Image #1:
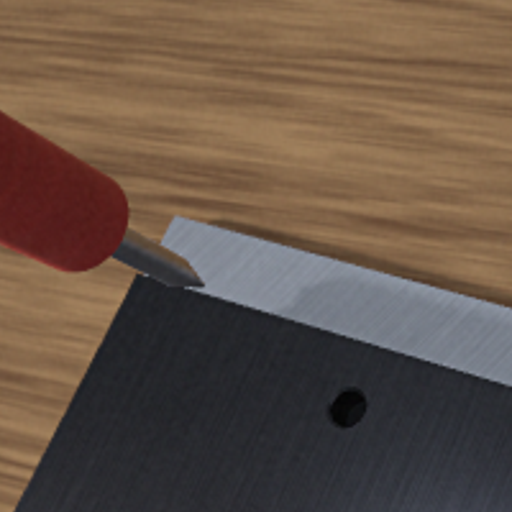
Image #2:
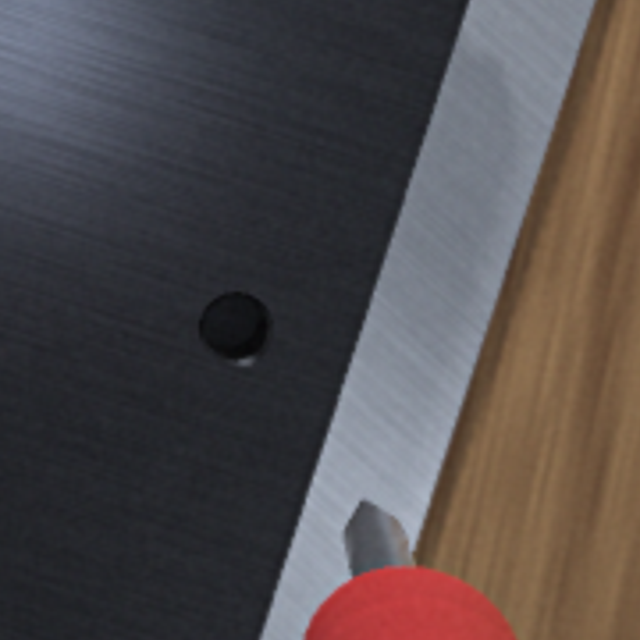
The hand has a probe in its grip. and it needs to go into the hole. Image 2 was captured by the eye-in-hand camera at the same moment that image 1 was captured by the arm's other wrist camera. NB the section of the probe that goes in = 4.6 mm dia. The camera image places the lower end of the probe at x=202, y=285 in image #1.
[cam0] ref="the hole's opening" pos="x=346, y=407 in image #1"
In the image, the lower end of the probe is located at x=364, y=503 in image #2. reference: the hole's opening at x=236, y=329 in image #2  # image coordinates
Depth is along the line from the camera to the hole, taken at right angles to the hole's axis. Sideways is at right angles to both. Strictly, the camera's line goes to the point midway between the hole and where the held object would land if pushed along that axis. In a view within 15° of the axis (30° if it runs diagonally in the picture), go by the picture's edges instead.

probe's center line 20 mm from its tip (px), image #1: x=114, y=239
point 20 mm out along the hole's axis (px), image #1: x=291, y=371
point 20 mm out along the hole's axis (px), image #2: x=268, y=371
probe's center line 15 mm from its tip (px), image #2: x=388, y=587
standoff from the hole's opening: 51 mm
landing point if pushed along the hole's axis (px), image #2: x=254, y=355
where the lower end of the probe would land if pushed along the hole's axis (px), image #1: x=362, y=396
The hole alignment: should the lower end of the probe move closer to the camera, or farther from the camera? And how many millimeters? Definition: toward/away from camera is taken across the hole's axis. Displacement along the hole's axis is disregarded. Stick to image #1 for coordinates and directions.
2 mm farther
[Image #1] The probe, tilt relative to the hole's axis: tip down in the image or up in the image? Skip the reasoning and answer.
up
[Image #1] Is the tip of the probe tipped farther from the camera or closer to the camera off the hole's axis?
farther
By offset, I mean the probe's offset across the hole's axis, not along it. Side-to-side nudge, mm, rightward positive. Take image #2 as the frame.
-2 mm
